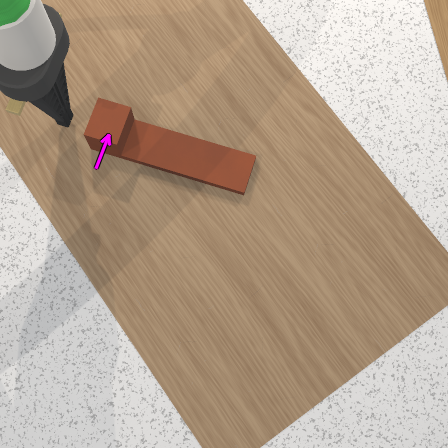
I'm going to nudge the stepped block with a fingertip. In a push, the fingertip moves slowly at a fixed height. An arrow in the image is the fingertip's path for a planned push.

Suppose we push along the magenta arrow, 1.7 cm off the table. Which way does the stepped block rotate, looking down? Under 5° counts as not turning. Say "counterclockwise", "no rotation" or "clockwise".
clockwise
